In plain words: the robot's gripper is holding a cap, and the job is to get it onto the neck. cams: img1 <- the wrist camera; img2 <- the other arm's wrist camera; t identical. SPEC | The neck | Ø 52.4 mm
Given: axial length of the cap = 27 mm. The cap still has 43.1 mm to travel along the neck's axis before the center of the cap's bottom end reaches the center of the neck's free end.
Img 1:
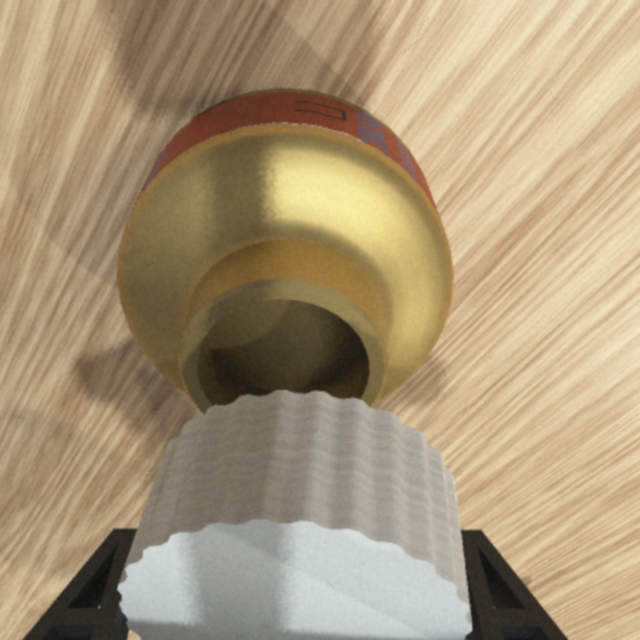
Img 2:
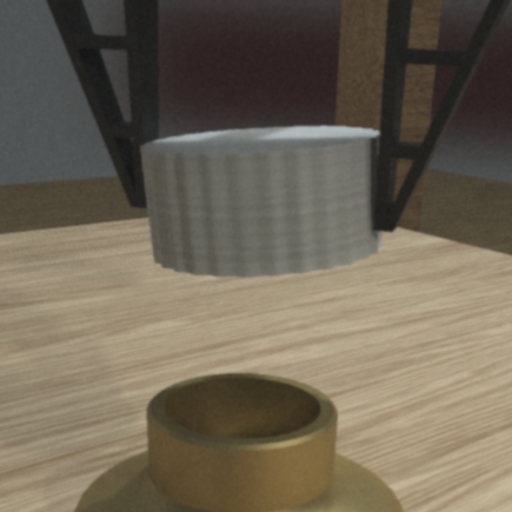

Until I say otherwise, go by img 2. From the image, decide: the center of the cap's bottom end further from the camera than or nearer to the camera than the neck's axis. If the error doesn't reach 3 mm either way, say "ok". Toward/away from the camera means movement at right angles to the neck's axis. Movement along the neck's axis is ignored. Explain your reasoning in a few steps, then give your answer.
Img 2: leading end at (267,248), neck at (242,405)
Img 1: leading end at (305,501), neck at (283,373)
Let g be the gap along the axis, d the offset away from img 2's camera, and s the offset to the right in img 2
s ≈ 5.8 mm
In img 2 it looks 39.9 mm out along the axis: 0.92 g + 0.39 d - 0.01 s = 39.9
In img 1 it looks 24.9 mm out along the axis: 0.62 g - 0.73 d - 0.28 s = 24.9
Solving: g = 43.3 mm, d = 0.4 mm
=> ok

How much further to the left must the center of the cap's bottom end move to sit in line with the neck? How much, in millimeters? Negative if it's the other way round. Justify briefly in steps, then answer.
Leading end at (267,248), neck at (242,405)
Gap along the axis ≈ 43.1 mm
Pushed straight on, it lands at (263,405)
Its miss has a component of 21.1 px to the right
Scale that way ≈ 3.64 px/mm
Offset = 21.1 / 3.64 = 5.8 mm
=> 5.8

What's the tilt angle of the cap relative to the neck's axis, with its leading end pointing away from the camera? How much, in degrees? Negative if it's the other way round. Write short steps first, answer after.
If it were straight, the cap would be seen about 77° from end-on
It's seen about 78° from end-on
Its tail end leans 78 - 77 = 1° further from the camera, so its leading end points nearer to the camera
=> -1
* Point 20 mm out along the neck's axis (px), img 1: (281,428)
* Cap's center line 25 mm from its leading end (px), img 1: (293,618)
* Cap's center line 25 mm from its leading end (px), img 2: (261,145)
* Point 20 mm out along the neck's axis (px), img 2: (243,335)
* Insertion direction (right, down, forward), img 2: [-0.04, 0.90, 0.43]
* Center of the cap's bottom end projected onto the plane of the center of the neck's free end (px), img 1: (305,366)
